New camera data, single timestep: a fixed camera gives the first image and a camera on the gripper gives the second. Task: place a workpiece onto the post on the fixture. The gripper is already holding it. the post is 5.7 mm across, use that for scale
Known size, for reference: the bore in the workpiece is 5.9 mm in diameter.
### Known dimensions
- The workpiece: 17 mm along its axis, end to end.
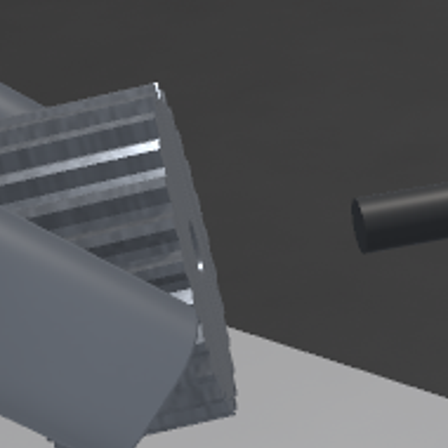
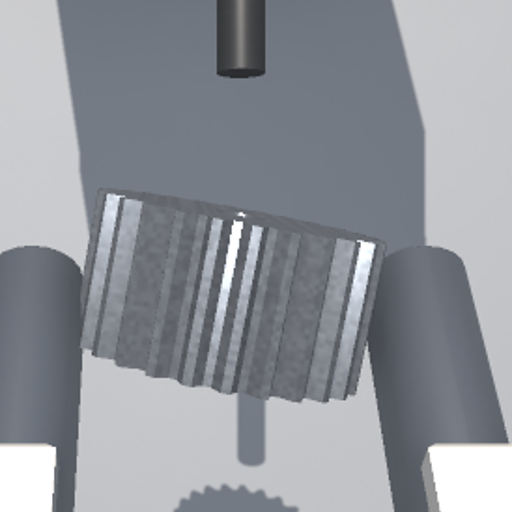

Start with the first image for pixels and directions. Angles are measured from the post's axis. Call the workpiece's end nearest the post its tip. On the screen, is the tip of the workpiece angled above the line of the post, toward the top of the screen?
Yes
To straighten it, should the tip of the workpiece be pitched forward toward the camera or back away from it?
The tip should be pitched back away from the camera.
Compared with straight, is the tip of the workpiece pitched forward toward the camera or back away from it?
The tip is pitched forward toward the camera.
